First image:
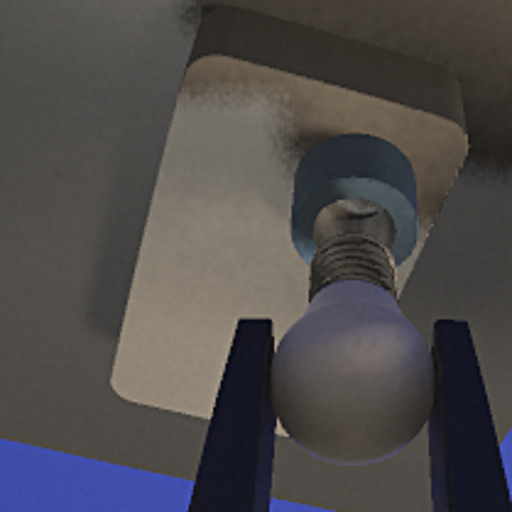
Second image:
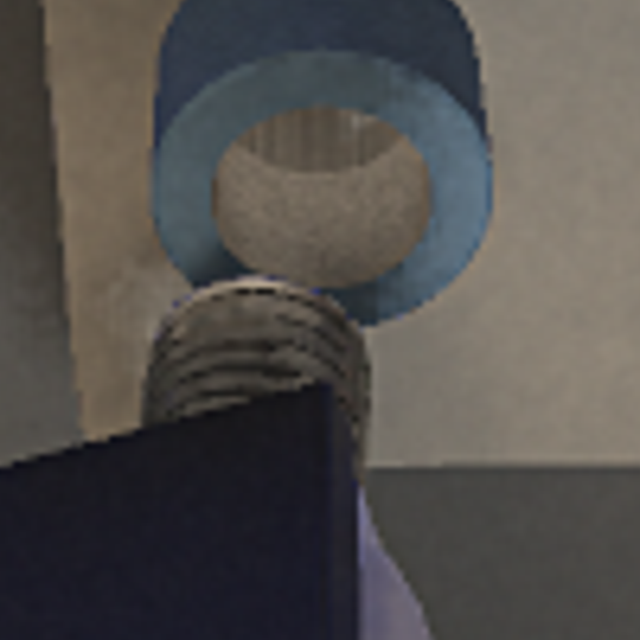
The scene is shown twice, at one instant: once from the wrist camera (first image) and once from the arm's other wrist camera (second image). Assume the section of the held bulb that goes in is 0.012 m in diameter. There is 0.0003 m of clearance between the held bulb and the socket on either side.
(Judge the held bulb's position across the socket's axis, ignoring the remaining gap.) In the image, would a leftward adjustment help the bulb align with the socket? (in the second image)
No
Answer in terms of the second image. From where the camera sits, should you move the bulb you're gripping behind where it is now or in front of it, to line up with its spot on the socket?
In front
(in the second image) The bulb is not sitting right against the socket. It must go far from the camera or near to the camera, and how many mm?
Near to the camera, by 1.2 mm.
